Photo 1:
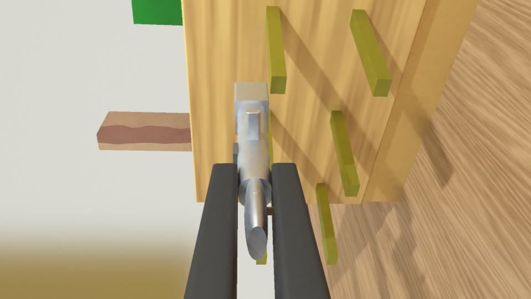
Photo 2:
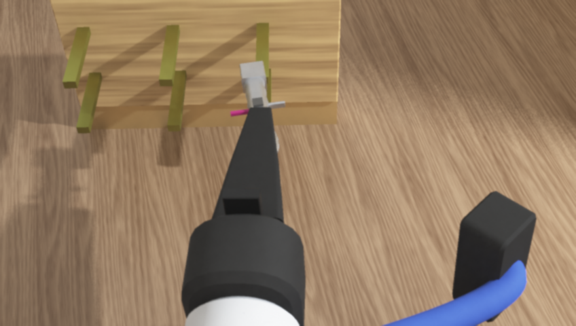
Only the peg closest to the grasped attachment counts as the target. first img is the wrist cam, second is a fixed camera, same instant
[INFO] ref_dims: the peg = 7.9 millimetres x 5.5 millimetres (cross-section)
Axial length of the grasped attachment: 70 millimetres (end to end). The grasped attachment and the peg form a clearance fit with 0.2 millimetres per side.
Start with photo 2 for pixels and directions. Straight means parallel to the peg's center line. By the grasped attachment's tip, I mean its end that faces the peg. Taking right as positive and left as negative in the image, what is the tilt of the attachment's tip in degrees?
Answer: -7°

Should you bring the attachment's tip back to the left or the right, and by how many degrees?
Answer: The right, 7°

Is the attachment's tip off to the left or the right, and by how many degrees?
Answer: The left, 7°

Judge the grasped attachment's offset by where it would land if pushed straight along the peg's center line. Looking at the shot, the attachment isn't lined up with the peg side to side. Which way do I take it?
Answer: Right

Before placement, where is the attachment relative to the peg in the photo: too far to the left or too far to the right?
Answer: It's too far to the left.

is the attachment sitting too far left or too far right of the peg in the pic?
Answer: too far left

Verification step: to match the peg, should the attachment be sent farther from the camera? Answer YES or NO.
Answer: YES
